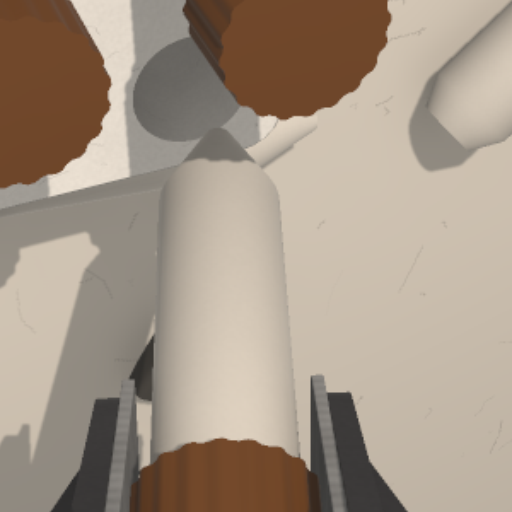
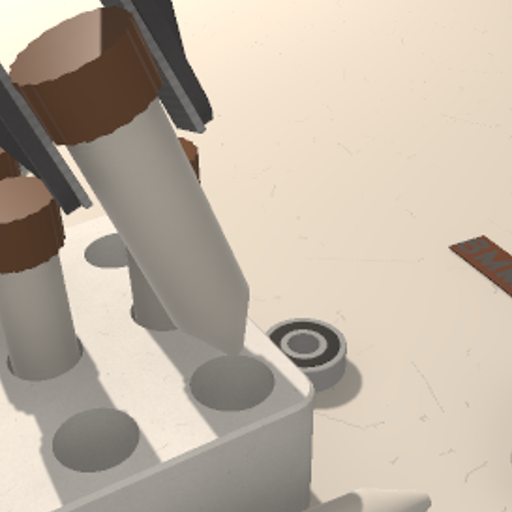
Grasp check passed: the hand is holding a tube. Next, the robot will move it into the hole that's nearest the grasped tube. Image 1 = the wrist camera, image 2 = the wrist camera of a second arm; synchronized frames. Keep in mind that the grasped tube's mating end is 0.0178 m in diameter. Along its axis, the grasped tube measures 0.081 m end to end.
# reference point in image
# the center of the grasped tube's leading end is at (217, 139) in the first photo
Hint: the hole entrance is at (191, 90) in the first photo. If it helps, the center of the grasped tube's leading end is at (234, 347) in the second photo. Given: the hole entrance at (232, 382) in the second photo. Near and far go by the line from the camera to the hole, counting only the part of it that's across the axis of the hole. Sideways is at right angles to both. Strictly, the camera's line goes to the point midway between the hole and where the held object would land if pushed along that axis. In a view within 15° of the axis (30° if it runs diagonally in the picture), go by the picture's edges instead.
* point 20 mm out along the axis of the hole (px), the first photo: (235, 158)
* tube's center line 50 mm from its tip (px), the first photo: (223, 377)
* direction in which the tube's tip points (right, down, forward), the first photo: [-0.03, -0.64, 0.76]
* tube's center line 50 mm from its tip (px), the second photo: (145, 182)
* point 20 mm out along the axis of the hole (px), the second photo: (228, 314)
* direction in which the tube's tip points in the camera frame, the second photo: [0.29, 0.50, 0.82]
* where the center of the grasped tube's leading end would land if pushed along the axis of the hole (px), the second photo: (236, 386)
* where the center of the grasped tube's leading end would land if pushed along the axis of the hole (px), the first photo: (192, 99)
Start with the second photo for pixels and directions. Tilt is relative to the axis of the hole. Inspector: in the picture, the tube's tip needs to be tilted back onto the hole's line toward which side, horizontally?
Left
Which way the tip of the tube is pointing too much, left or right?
It points too much to the right.
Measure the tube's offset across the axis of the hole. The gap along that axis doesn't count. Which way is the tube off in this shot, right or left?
It's off to the right.
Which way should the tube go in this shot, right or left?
It should go left.
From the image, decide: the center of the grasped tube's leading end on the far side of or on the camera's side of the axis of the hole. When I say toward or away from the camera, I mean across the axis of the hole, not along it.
camera's side
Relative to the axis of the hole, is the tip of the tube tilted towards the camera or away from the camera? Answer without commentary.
away
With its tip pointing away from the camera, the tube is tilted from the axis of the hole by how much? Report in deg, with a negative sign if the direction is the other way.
10
